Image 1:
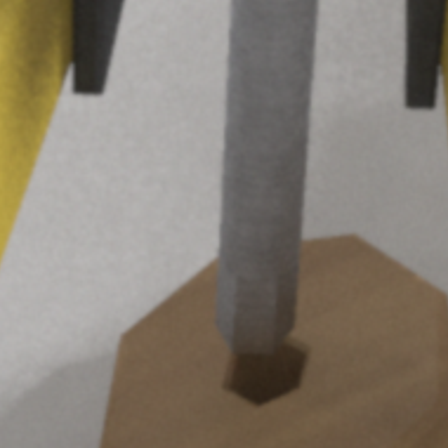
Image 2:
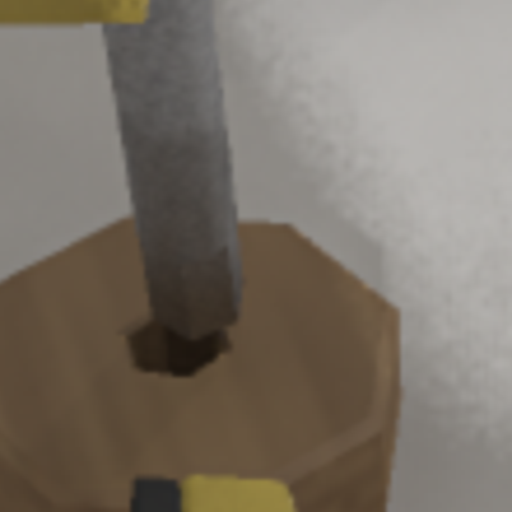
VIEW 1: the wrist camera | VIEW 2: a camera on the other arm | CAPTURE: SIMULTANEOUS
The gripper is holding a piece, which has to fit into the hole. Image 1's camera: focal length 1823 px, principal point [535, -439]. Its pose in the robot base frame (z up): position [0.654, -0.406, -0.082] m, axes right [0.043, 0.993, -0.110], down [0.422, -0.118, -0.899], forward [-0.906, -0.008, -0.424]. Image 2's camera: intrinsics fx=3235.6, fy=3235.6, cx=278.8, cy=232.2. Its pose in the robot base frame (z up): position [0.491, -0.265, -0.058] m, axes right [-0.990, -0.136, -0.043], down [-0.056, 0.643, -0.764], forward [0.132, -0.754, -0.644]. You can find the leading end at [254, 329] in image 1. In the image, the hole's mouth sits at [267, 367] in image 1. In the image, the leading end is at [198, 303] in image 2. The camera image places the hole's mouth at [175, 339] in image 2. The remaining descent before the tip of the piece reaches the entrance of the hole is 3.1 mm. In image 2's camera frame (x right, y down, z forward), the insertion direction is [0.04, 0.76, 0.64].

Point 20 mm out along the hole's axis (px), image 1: [228, 207]
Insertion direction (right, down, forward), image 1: [0.11, 0.90, 0.42]
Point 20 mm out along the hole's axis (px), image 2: [157, 130]
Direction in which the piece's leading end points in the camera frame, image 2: [0.07, 0.61, 0.79]
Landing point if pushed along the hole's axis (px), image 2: [200, 334]
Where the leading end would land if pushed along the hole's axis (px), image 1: [260, 352]
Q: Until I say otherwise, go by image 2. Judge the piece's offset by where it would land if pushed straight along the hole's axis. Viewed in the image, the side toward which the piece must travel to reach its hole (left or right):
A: Left
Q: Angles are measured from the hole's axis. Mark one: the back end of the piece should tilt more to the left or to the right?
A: right
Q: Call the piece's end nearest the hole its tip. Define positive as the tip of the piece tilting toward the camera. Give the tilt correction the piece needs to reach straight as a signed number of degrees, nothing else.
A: 12
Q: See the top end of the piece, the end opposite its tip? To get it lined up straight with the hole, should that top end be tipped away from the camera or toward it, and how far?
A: Away from the camera, 12 degrees.
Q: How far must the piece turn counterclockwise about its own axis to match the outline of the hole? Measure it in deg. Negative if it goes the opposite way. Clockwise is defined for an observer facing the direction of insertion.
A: 22
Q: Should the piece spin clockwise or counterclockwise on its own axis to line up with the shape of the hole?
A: Counterclockwise
